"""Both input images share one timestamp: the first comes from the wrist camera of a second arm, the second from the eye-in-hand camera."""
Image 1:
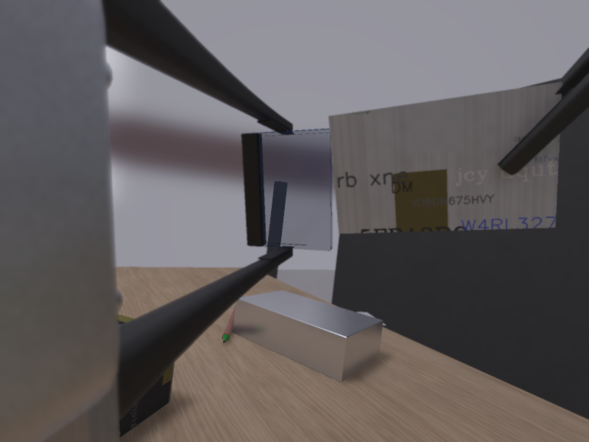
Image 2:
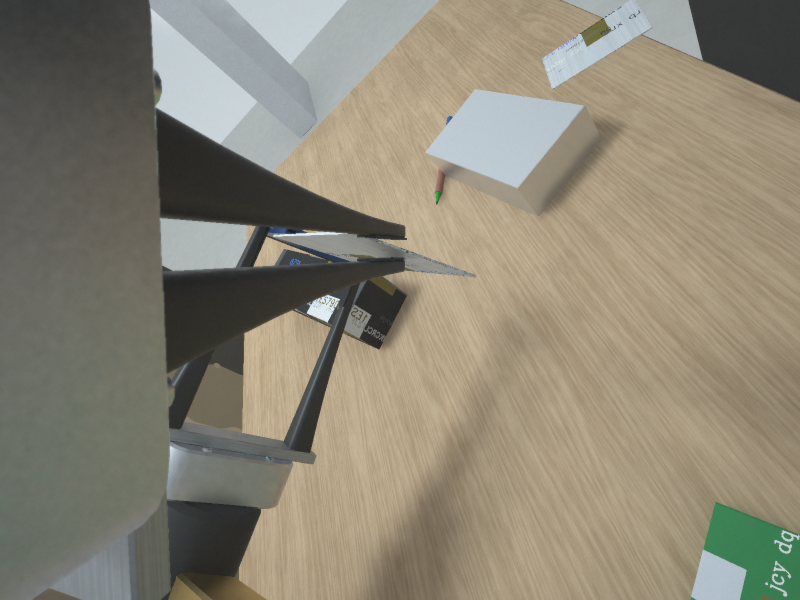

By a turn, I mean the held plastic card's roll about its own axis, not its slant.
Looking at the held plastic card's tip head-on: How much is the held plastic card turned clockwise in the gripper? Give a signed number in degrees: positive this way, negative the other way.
-16

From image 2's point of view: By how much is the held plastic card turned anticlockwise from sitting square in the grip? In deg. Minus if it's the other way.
-16

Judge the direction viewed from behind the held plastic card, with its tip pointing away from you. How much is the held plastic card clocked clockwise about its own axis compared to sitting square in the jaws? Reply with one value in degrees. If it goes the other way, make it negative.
16

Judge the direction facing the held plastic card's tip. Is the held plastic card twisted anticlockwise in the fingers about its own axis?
Yes
